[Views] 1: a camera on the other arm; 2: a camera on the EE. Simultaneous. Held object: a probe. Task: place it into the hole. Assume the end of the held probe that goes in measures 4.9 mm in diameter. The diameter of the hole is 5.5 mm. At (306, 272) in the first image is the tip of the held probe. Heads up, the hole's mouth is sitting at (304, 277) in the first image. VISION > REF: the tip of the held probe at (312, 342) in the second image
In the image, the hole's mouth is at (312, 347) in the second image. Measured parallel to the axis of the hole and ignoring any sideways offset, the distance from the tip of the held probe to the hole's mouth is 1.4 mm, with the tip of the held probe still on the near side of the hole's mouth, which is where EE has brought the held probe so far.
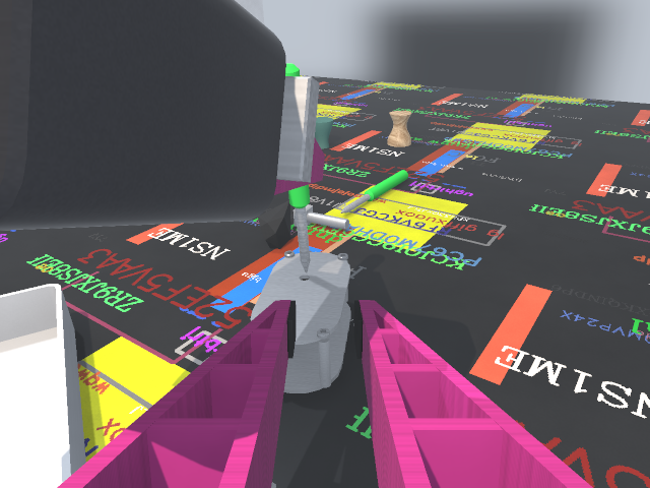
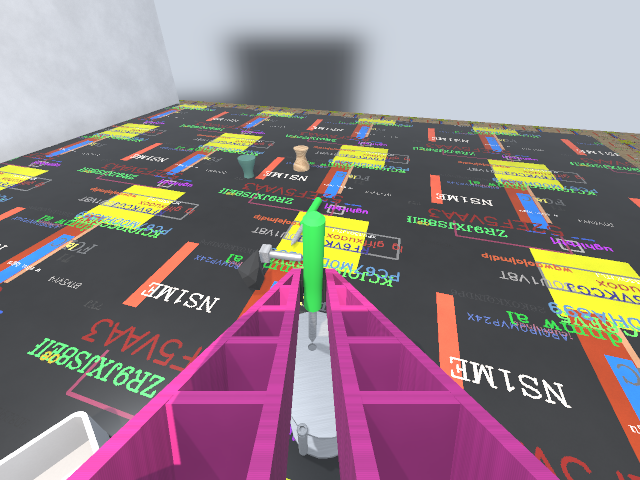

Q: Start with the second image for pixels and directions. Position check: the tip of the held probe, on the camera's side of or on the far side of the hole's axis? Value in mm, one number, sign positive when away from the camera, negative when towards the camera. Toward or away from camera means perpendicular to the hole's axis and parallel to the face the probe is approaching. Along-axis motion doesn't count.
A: 2.6

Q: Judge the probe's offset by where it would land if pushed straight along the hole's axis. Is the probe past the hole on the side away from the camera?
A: Yes

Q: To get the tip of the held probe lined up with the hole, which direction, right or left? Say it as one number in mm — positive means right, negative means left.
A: -0.1

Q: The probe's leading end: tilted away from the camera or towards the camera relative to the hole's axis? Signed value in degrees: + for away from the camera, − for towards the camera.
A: 6

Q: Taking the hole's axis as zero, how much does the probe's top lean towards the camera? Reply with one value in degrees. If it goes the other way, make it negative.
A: 6

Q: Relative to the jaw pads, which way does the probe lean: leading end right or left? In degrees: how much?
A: 0°
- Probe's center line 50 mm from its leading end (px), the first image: (298, 182)
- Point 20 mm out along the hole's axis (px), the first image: (302, 242)
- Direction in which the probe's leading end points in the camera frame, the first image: [0.06, 0.84, 0.54]
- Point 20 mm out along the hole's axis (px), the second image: (312, 327)
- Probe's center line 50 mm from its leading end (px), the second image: (312, 293)
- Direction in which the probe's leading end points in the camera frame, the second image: [-0.01, 0.74, 0.67]
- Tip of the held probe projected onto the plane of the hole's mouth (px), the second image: (312, 343)
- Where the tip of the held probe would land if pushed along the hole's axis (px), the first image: (306, 275)
